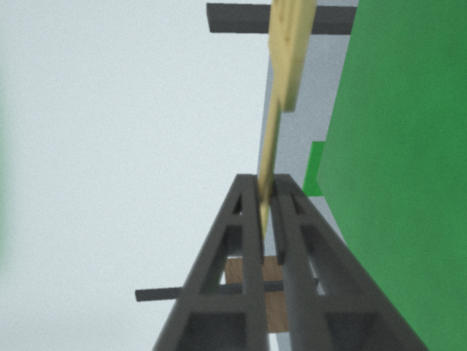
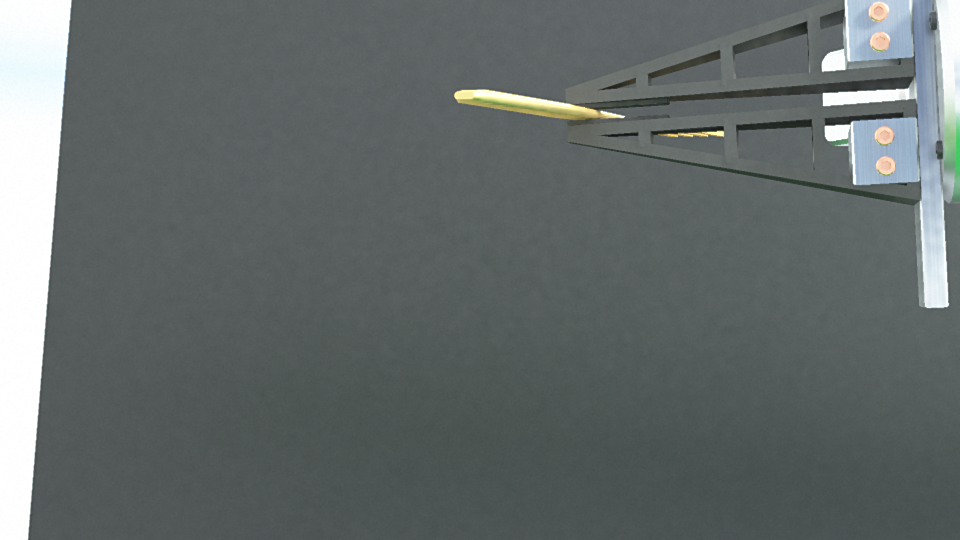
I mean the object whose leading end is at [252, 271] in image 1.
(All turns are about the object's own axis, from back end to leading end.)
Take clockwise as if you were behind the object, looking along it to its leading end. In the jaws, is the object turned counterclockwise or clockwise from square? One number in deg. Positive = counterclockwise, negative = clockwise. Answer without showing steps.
+5
